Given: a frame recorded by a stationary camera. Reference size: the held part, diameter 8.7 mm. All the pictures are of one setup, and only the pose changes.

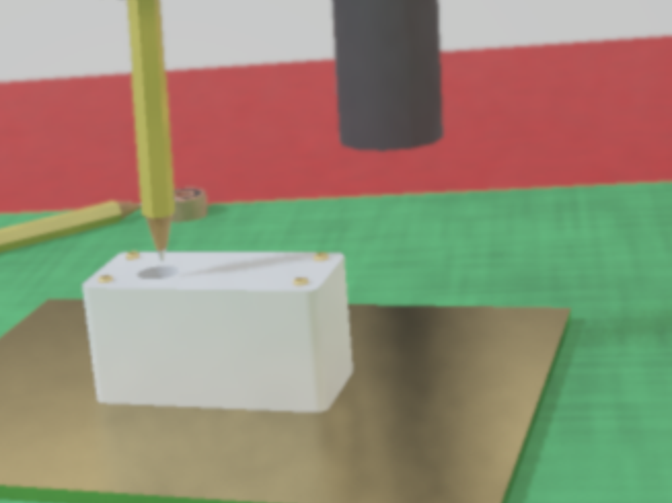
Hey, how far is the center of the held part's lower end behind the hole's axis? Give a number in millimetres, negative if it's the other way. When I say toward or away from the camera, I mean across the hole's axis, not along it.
-5.8
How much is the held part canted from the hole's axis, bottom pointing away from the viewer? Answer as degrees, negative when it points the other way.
+2
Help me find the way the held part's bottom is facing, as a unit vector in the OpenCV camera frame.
[0.07, 0.94, 0.33]

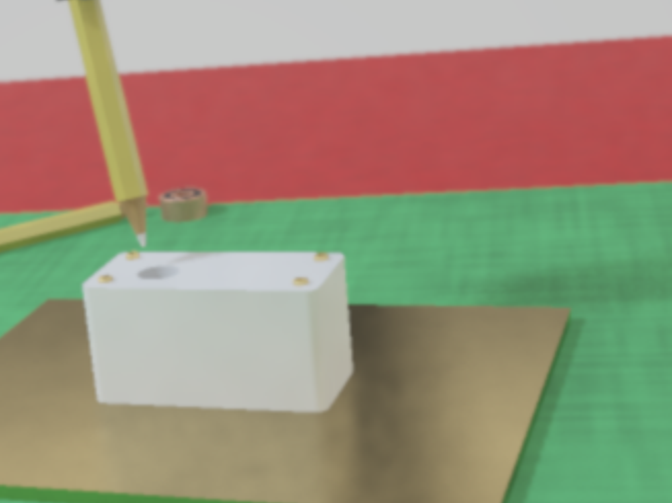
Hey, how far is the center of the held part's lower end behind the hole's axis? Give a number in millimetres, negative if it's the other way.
+6.1
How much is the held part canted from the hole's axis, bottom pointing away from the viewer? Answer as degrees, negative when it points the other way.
-15
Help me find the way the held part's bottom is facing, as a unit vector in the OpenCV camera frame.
[0.24, 0.97, 0.04]

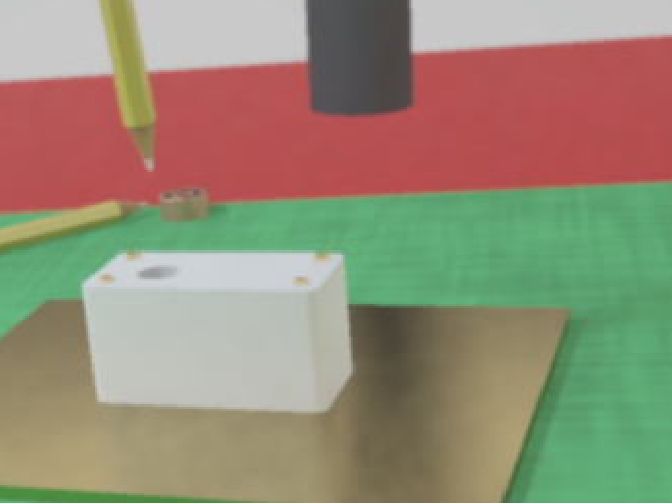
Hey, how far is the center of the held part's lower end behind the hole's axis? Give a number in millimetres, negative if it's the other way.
+4.2
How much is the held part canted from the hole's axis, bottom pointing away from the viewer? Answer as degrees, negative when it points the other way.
+3
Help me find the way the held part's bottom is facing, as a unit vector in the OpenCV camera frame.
[0.19, 0.92, 0.35]

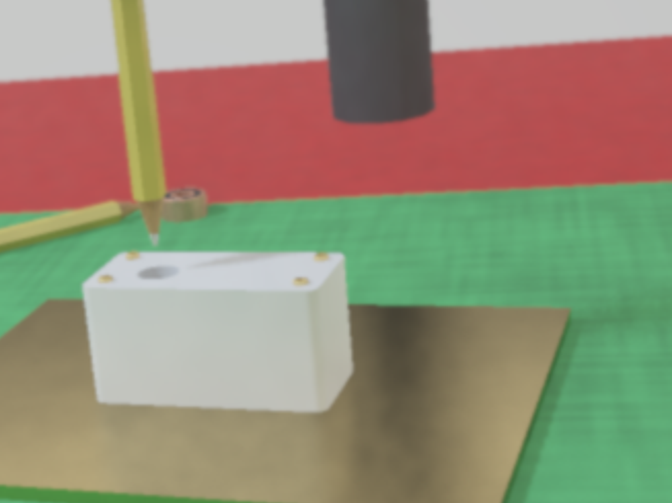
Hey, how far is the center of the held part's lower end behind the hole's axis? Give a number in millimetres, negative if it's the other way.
0.0
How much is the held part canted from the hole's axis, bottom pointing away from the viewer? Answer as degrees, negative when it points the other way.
0
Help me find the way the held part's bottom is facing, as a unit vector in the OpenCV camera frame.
[0.11, 0.95, 0.30]
